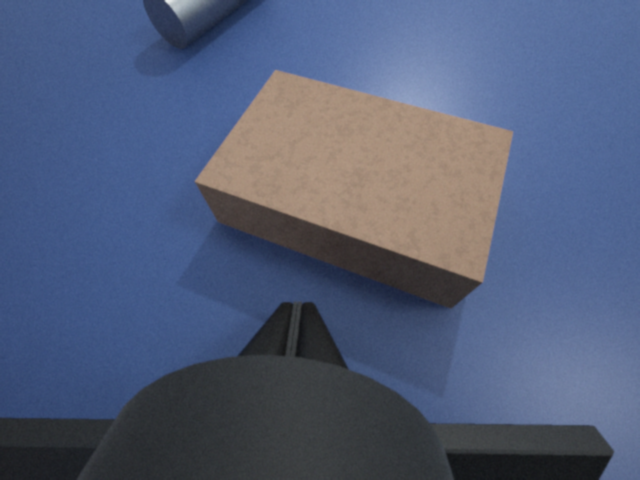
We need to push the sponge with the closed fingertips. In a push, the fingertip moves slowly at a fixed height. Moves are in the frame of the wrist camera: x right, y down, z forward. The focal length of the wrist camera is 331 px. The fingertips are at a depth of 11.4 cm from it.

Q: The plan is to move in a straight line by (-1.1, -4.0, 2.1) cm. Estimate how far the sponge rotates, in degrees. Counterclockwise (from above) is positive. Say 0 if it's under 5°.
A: -15

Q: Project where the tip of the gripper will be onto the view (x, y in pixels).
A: (274, 205)

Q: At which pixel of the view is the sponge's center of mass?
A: (356, 179)

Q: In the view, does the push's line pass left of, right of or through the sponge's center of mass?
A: Left of it
